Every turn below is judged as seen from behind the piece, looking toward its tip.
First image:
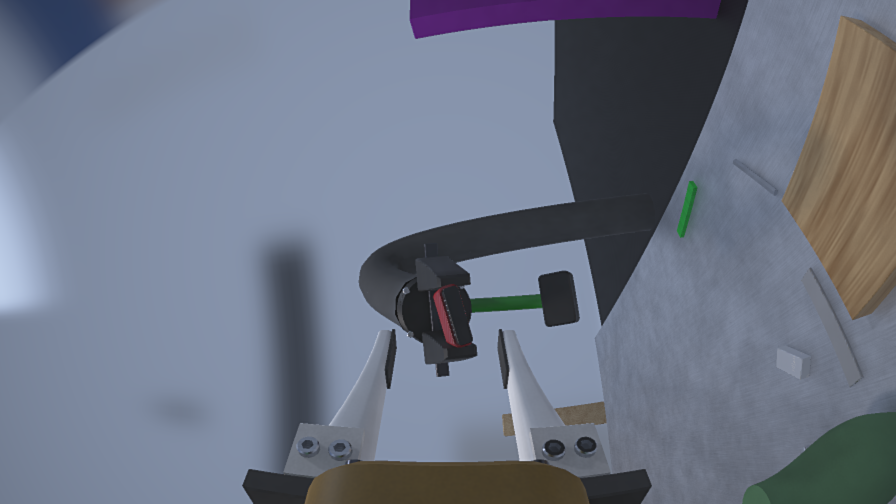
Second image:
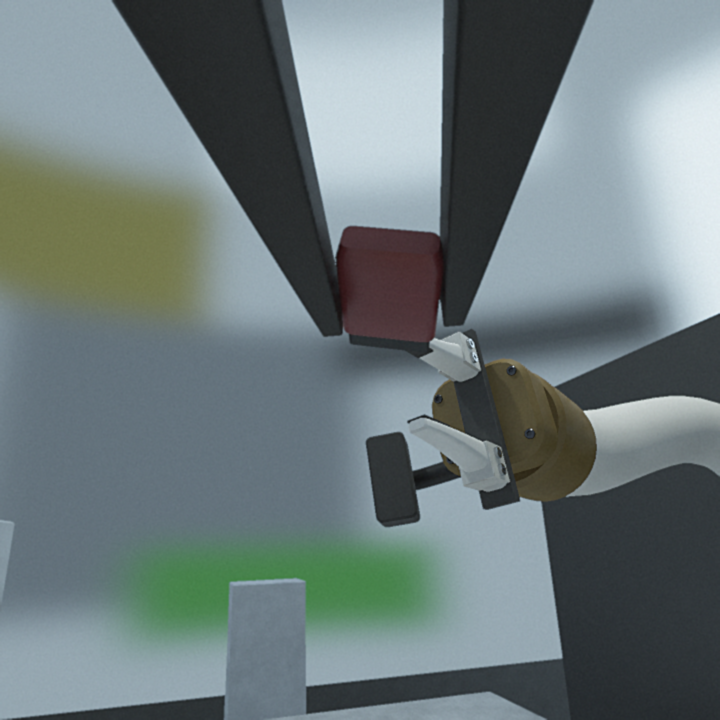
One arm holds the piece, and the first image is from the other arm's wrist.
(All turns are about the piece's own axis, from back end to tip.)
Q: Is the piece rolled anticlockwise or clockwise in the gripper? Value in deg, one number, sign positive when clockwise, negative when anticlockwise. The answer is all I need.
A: 10.7
